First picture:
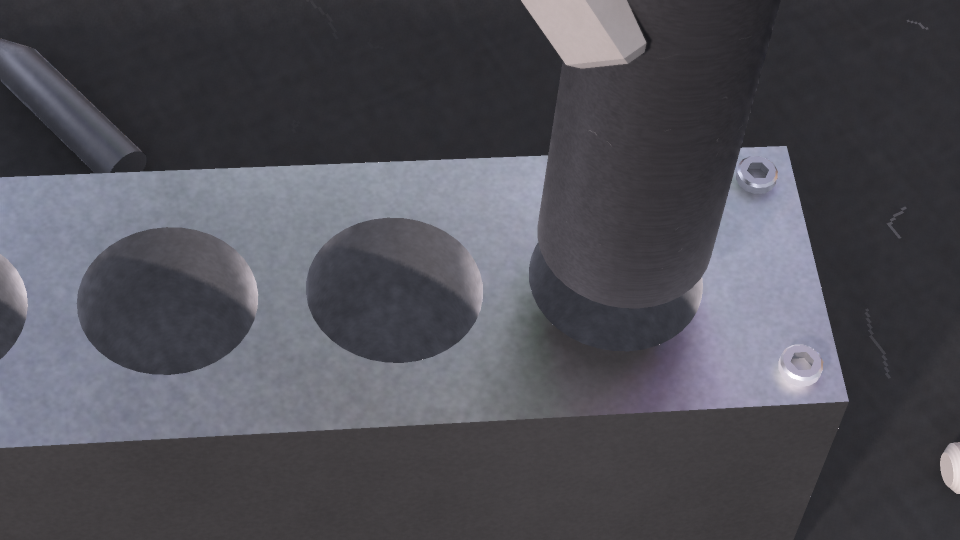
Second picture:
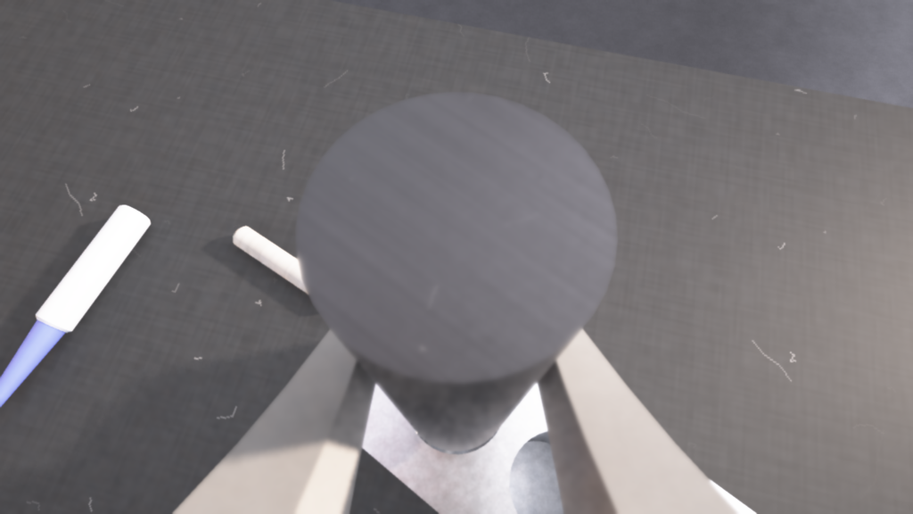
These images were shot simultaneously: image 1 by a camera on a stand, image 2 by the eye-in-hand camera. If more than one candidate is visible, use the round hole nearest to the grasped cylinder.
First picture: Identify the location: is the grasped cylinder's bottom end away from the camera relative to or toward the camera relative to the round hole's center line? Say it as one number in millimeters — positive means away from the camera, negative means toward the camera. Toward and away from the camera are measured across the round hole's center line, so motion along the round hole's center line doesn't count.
0.0
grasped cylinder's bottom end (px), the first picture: [625, 235]
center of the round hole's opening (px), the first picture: [615, 278]
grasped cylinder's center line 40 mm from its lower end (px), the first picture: [668, 29]
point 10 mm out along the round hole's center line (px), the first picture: [625, 233]
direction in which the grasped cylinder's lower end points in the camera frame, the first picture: [-0.07, 0.58, 0.81]
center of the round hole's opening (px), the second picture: [456, 402]
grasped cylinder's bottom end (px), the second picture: [456, 396]
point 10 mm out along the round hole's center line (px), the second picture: [456, 396]
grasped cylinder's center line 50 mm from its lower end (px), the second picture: [456, 344]
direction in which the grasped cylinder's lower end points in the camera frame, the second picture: [0.00, 0.38, 0.92]
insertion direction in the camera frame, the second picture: [0.00, 0.38, 0.92]
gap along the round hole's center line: 9.6 mm
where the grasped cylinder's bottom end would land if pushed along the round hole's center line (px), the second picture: [456, 402]
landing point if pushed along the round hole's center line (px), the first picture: [616, 278]
